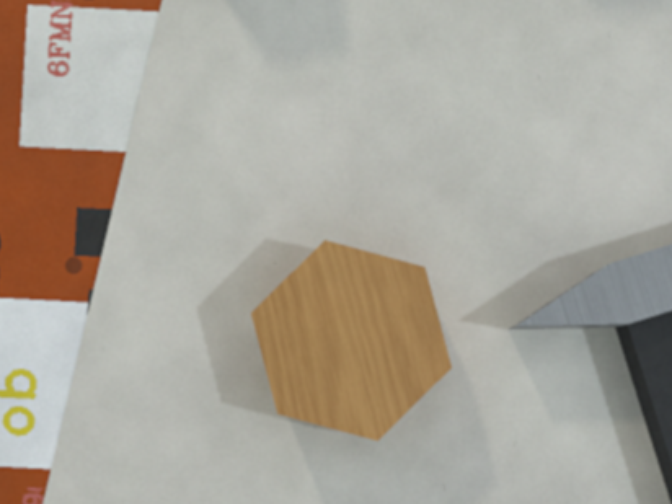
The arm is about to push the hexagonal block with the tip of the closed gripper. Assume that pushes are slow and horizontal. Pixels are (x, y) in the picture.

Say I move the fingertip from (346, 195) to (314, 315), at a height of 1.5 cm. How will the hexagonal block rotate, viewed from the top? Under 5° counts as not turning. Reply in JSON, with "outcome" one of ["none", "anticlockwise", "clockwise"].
{"outcome": "anticlockwise"}
